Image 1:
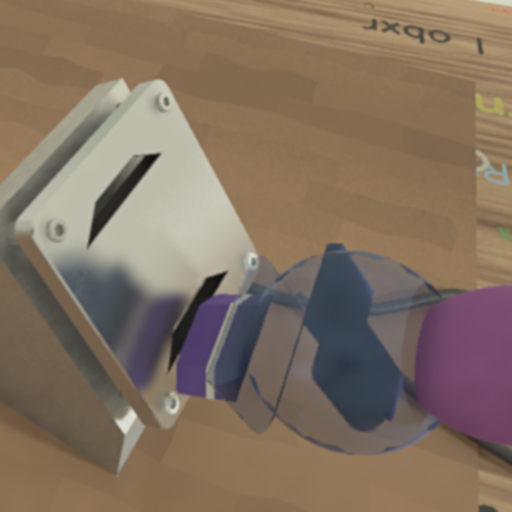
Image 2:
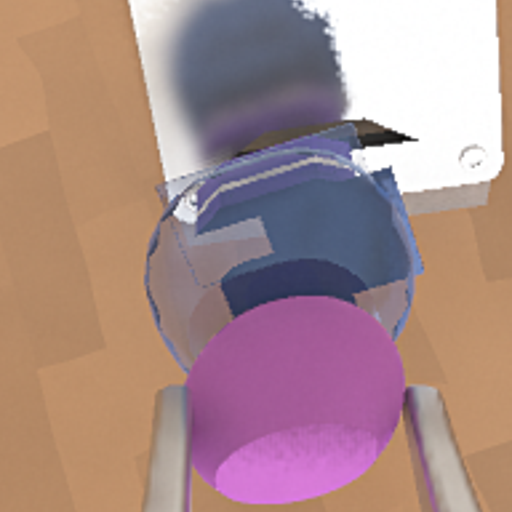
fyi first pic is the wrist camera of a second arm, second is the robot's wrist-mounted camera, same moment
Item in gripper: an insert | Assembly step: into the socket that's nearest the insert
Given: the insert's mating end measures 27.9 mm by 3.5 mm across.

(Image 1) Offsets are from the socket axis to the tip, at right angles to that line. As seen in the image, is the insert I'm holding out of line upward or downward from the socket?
downward
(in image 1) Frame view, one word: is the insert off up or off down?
down
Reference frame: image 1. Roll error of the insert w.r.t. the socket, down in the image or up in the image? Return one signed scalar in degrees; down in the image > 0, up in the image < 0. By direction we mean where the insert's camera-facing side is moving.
10
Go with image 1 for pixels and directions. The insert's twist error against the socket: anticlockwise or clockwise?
The twist error is anticlockwise.
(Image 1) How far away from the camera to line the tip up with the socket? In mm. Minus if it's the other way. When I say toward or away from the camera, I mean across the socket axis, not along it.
6
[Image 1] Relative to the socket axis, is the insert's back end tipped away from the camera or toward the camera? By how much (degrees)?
0°
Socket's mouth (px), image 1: (194, 310)
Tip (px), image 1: (191, 337)
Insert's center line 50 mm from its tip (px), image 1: (407, 353)
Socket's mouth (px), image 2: (316, 140)
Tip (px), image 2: (268, 157)
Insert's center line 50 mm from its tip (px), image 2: (282, 317)
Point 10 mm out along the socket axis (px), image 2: (320, 166)
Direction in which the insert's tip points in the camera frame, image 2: [0.00, -0.52, 0.85]
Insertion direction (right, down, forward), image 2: [0.00, -0.52, 0.85]
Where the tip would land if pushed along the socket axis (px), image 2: (267, 147)
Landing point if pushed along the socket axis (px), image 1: (179, 336)
